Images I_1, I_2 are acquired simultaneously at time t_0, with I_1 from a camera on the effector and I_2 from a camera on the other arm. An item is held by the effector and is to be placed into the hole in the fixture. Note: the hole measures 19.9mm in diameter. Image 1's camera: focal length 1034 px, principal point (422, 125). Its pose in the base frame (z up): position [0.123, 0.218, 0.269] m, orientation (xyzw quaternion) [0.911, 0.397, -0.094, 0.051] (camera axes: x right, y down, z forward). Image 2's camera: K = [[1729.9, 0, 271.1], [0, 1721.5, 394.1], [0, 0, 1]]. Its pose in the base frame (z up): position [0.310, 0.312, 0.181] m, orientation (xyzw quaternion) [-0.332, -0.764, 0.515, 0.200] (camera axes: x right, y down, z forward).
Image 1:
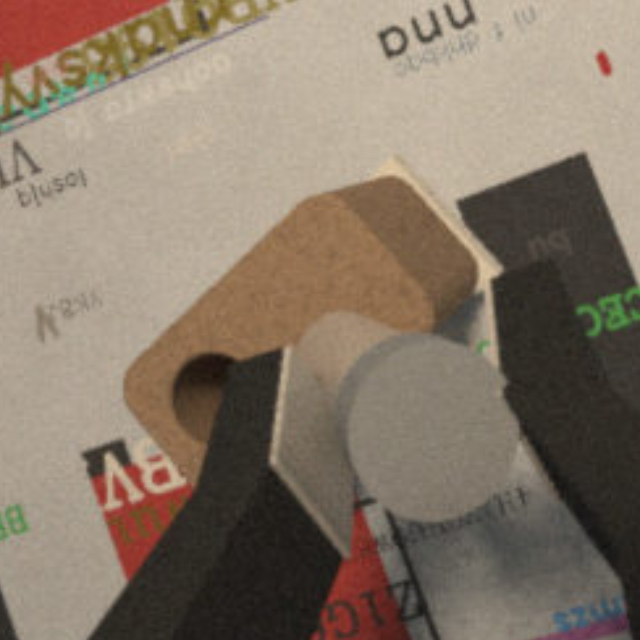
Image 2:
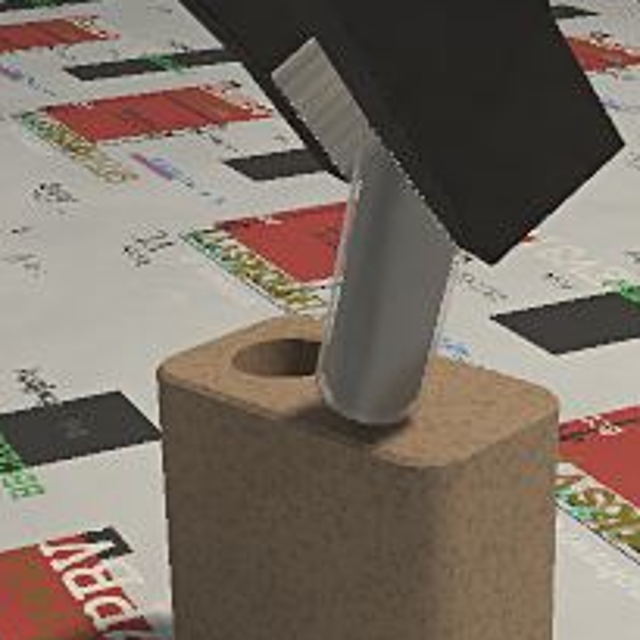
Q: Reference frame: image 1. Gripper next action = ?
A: Tilt the item's tail end 25 deg left and 7 deg down in the image, pivoting on its leading end. Shift the item 29.5 mm left and 12.1 mm down in the image. Then guide it straight in.
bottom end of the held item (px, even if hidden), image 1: (341, 357)
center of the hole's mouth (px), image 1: (213, 401)
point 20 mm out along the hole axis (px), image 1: (170, 430)
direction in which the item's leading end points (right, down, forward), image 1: [-0.22, 0.10, 0.97]
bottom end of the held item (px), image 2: (370, 386)
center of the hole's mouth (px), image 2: (286, 355)
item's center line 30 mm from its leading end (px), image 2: (401, 249)
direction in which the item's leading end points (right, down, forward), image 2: [-0.11, 0.67, 0.73]
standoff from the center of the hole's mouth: 5.6 mm
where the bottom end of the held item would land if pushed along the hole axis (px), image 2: (371, 417)
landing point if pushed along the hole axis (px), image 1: (349, 350)

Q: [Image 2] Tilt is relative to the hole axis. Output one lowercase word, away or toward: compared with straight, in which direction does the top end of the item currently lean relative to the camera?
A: toward
